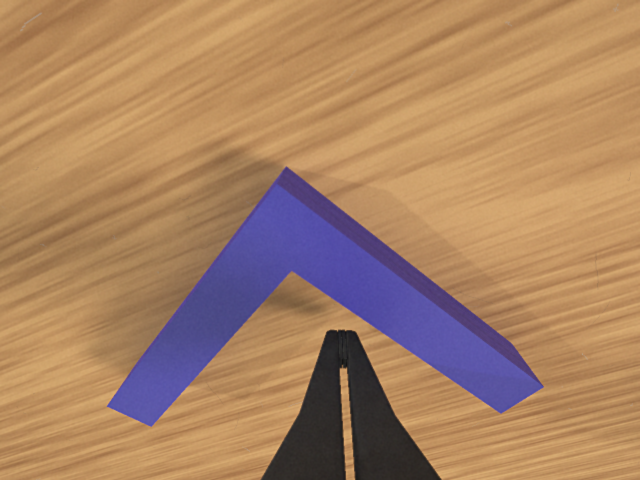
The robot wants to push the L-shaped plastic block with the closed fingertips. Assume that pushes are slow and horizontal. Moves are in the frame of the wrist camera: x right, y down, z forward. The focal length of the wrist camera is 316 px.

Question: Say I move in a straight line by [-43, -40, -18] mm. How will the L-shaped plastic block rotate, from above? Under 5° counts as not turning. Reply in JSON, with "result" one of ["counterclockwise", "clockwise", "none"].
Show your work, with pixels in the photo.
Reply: The push goes from [341, 334] to [235, 247].
In the photo, it goes mostly left.
The center of mass is at [309, 311].
The push's line passes through the center of mass.
Pushing left, through the center of mass, slides it with almost no turn.
Answer: {"result": "none"}
